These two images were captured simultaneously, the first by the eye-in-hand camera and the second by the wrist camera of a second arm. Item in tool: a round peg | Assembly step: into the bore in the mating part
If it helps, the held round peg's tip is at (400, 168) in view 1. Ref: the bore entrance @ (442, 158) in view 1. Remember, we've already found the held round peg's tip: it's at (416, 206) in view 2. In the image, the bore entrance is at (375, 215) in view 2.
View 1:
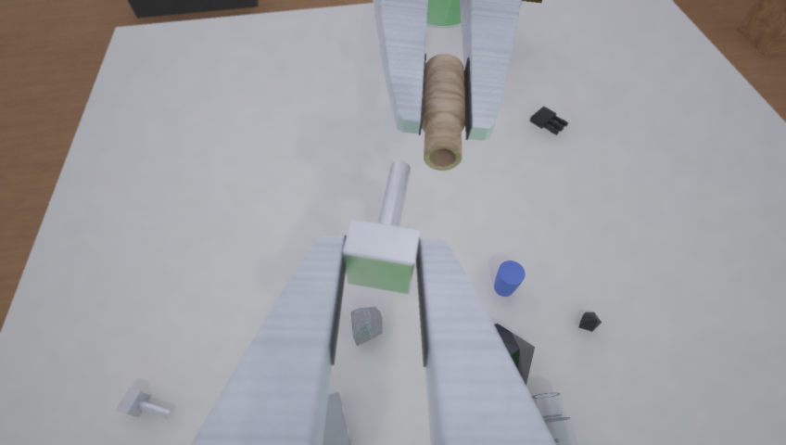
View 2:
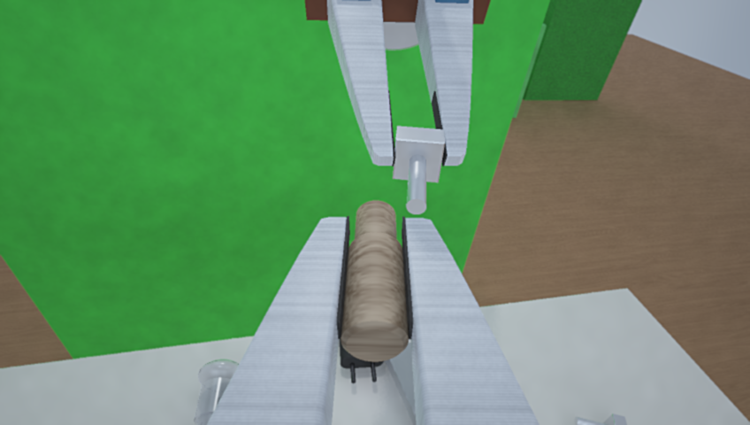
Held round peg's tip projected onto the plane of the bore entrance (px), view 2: (417, 217)

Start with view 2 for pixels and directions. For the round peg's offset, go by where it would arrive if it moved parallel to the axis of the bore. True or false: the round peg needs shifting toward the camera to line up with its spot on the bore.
True
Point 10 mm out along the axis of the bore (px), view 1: (442, 182)
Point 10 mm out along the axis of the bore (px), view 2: (376, 196)
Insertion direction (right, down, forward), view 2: [-0.01, 0.63, -0.78]
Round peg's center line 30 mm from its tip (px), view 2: (417, 159)

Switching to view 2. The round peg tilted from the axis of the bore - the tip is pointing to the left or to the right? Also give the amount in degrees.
Left, 5°

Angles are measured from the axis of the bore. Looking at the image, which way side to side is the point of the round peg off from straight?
Left
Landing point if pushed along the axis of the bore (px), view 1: (401, 155)
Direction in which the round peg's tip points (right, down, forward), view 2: [-0.10, 0.63, -0.77]
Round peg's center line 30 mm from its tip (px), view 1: (384, 246)
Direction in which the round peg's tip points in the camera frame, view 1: [0.17, -0.81, 0.56]

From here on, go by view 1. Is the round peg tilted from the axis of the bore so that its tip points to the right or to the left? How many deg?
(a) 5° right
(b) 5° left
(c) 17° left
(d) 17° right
a

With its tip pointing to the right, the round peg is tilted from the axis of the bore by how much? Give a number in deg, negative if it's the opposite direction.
5
